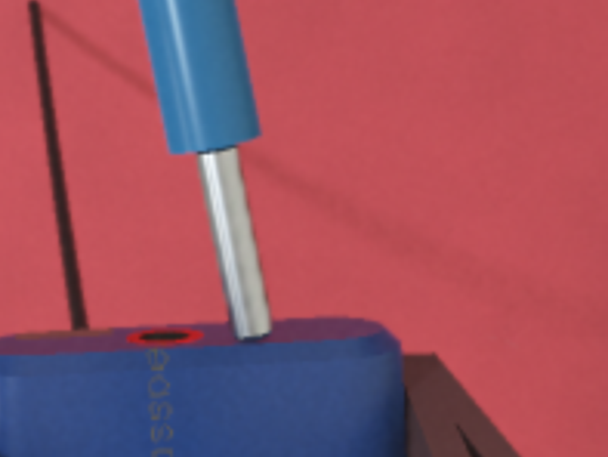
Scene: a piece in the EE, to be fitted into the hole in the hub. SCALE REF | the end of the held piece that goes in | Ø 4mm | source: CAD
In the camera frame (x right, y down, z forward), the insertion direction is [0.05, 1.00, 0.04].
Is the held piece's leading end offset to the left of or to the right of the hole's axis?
Right
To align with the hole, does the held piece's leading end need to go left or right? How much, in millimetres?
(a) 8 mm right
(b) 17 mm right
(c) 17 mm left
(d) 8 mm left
d
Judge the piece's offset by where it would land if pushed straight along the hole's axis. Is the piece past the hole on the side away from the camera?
No
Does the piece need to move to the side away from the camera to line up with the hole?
Yes
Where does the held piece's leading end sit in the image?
[254, 337]
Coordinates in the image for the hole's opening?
[164, 336]
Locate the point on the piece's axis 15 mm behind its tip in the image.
[222, 176]
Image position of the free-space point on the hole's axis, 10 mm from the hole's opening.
[159, 230]
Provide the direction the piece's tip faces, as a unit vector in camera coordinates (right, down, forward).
[0.20, 0.98, 0.07]
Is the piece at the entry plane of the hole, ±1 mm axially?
Yes
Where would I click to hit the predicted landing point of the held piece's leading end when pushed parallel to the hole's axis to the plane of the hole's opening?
[254, 340]
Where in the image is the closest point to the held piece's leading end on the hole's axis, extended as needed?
[164, 333]
